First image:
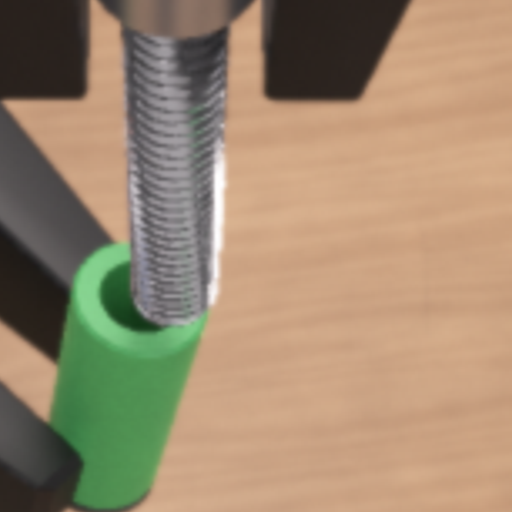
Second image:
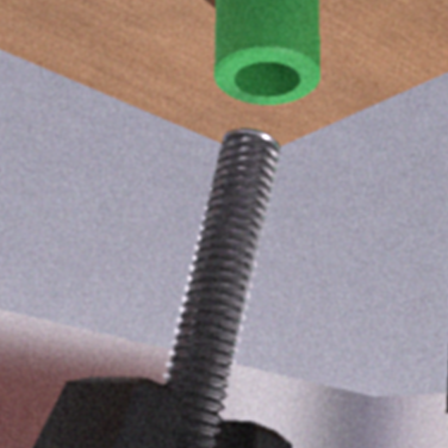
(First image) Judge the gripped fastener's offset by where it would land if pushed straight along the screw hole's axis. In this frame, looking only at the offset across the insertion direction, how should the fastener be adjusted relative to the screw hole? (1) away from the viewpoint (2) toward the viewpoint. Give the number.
1
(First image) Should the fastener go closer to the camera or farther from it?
Farther
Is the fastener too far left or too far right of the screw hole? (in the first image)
right
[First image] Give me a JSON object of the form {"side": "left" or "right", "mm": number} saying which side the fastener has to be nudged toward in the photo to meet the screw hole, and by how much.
{"side": "left", "mm": 2.8}
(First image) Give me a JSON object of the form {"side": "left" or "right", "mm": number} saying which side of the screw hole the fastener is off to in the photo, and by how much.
{"side": "right", "mm": 2.8}
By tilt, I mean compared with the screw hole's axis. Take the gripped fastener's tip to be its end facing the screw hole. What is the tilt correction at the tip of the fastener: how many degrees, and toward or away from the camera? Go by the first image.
8° toward the camera
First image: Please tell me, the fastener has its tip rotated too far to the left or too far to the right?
Too far to the right.
